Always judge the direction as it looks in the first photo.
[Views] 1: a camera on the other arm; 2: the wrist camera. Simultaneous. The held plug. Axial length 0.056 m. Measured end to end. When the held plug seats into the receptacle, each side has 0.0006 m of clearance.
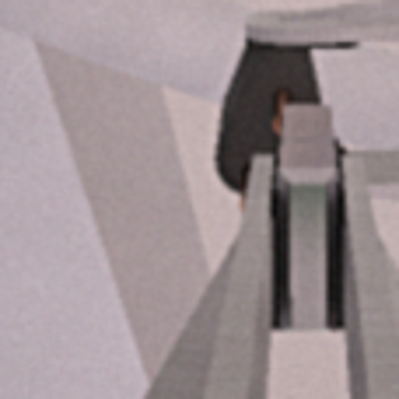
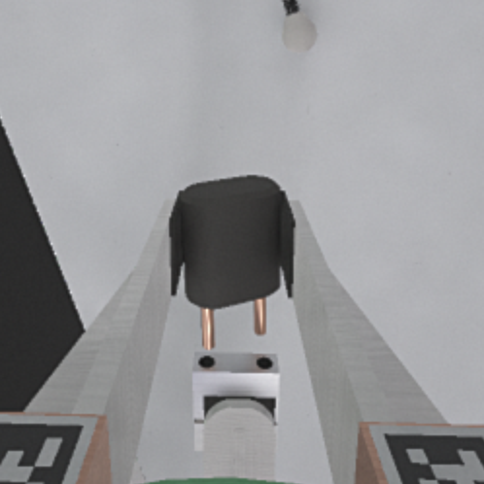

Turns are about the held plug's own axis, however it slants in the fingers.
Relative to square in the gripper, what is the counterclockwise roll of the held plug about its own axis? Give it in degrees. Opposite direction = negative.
-21.9
